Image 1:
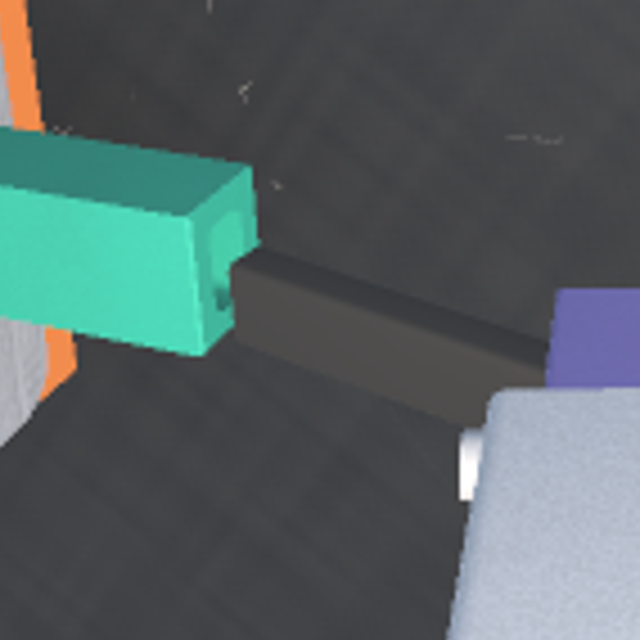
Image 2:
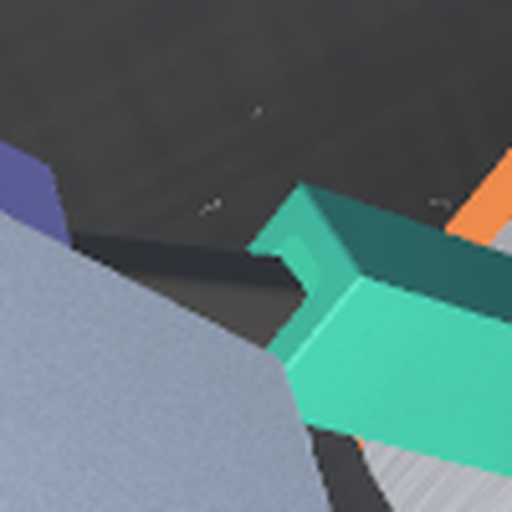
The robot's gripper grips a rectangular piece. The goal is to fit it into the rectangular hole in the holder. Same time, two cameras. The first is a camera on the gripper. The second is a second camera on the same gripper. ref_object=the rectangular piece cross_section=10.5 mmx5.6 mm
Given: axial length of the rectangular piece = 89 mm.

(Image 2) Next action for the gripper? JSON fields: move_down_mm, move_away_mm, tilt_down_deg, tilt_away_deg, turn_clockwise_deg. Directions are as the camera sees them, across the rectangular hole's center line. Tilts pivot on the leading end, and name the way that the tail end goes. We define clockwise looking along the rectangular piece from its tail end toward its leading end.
{"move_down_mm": -2.0, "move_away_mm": 4.4, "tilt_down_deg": -7, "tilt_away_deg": 10, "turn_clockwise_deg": 0}
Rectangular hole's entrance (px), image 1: [228, 259]
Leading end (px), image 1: [249, 294]
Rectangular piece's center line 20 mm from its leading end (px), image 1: [387, 342]
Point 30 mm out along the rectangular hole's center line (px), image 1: [460, 301]
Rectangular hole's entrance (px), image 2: [276, 293]
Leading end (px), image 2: [261, 311]
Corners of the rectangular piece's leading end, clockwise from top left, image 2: [275, 250], [310, 294], [246, 372], [214, 327]
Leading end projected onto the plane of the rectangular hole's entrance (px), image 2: [302, 323]
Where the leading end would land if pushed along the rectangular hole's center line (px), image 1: [206, 286]
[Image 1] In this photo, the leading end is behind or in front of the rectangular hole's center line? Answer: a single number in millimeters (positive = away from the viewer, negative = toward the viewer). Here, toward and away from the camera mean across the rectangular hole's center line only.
-3.4
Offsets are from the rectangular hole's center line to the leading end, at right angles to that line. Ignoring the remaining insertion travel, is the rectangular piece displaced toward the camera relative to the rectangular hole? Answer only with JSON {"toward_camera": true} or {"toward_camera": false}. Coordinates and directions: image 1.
{"toward_camera": true}
